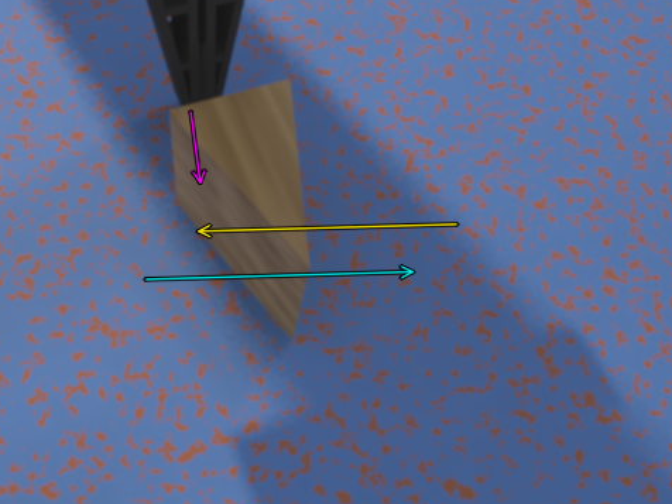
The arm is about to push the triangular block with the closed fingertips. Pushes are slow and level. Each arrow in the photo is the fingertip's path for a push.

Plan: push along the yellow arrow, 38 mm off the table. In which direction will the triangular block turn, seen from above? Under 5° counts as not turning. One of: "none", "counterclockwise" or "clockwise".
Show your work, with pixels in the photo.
The push goes from (456, 224) to (198, 231).
In the photo, it goes mostly left.
The center of mass is at (250, 195). Projected to the push's height, it's at (253, 160).
The push's line passes below the center of mass.
Pushing left, below the center of mass, turns it clockwise.
Answer: clockwise
